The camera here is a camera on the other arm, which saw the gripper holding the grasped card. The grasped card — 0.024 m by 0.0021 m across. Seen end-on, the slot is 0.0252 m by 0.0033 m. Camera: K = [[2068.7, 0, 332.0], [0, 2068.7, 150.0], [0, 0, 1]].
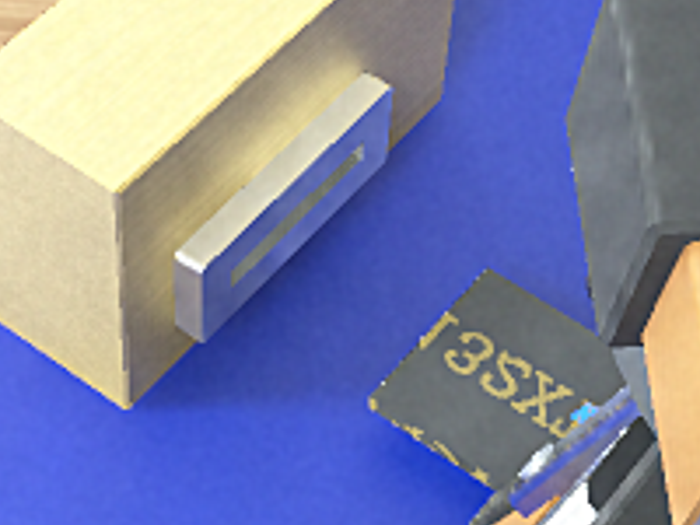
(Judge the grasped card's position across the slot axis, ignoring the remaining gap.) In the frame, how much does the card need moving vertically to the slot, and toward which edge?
4 mm, toward the top edge

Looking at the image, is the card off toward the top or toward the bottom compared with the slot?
It's off toward the bottom of the image.

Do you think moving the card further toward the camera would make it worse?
No

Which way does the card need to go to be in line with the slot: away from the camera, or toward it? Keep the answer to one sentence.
It needs to go toward the camera.
